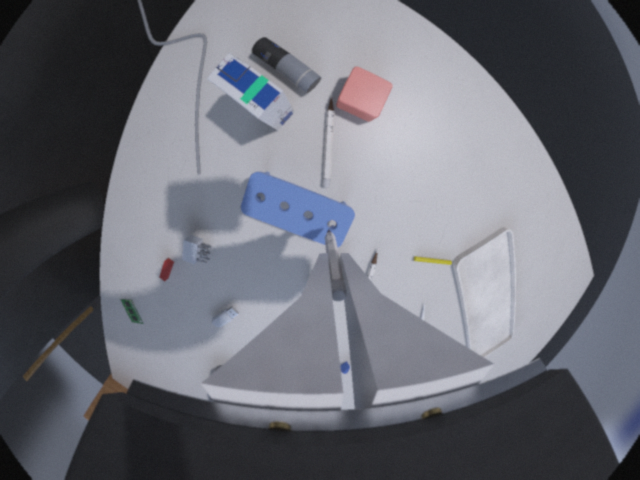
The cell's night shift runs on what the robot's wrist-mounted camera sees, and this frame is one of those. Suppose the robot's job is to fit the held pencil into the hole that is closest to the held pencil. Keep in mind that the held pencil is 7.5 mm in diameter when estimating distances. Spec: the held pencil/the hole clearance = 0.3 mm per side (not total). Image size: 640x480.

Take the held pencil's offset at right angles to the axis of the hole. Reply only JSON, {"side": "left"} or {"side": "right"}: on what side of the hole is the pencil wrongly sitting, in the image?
{"side": "left"}
